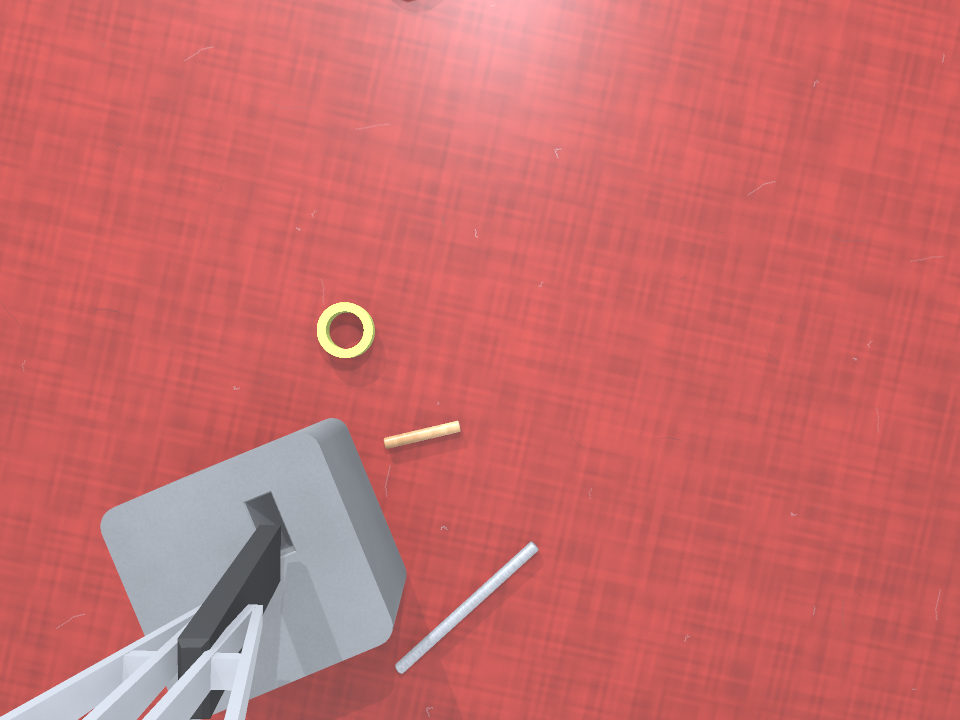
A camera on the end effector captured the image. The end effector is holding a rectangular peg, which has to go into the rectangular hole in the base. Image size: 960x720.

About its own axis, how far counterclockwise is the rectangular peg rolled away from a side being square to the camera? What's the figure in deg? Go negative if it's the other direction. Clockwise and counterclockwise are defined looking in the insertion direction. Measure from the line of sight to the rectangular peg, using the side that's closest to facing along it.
29
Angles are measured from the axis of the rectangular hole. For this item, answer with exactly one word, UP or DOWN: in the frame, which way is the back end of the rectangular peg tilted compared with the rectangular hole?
DOWN
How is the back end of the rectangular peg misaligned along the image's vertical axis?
Tilted down
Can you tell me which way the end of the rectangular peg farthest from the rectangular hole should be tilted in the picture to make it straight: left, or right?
Left
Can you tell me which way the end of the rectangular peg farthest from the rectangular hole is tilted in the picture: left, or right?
Right
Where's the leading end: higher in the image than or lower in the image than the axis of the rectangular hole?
lower
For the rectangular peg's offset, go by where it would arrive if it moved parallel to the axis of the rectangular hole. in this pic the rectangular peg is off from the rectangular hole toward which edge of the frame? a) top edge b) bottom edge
b
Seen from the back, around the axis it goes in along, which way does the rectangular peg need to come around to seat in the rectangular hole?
Counterclockwise
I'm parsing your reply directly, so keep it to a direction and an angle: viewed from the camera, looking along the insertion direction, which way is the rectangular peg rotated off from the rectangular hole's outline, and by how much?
clockwise 24°
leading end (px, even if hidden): (271,551)
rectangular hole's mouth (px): (269,527)
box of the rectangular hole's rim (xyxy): [244, 492, 294, 561]
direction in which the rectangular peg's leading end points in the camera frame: [-0.08, -0.12, 0.99]
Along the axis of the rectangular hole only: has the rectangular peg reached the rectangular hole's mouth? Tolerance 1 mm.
no
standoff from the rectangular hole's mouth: 6 mm
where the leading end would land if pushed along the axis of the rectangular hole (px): (277,545)
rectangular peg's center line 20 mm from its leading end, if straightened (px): (246,576)
